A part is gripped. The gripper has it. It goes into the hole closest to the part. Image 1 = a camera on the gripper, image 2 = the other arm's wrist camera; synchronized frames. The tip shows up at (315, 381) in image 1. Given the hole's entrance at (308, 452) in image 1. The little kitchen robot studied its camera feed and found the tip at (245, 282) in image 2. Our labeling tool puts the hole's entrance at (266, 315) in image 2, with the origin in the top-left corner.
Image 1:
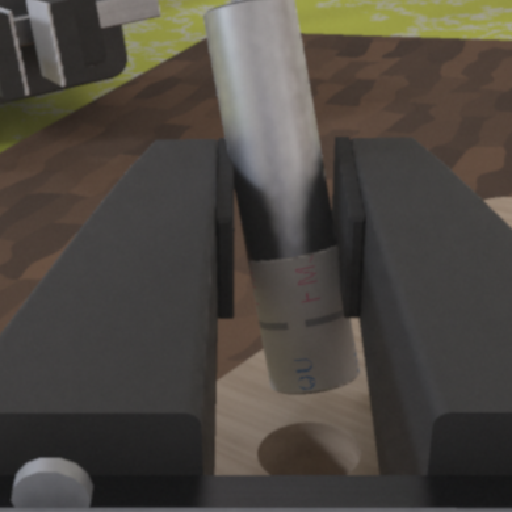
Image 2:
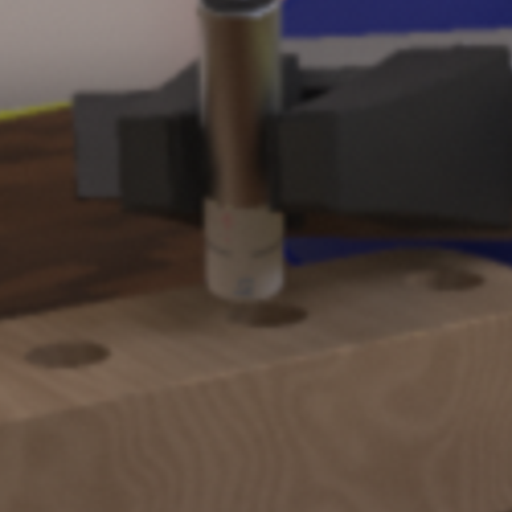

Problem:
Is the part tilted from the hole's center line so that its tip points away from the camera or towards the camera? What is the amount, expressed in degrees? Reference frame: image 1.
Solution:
Towards, 17.7°
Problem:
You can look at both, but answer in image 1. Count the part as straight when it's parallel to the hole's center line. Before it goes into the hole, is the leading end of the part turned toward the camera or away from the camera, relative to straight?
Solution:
toward
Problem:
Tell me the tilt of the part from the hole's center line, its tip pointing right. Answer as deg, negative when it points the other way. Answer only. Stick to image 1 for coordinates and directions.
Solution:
7.4
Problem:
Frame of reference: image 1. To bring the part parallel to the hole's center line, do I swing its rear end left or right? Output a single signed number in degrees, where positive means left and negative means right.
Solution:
-7.4
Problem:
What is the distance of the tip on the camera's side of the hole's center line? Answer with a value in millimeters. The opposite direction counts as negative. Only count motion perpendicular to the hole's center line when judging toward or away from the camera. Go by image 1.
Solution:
-4.9
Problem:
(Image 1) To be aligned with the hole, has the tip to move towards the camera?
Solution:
Yes
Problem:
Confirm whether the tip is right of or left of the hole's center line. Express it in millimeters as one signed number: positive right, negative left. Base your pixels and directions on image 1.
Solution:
1.2
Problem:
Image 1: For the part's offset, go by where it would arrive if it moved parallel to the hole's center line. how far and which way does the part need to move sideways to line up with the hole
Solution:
1.2 mm left
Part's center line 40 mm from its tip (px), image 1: (254, 39)
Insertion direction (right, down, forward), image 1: [0.07, 0.93, 0.37]
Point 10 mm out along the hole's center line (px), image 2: (264, 247)
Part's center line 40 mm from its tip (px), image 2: (239, 24)
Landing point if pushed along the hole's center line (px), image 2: (246, 324)
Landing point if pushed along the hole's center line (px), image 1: (317, 426)
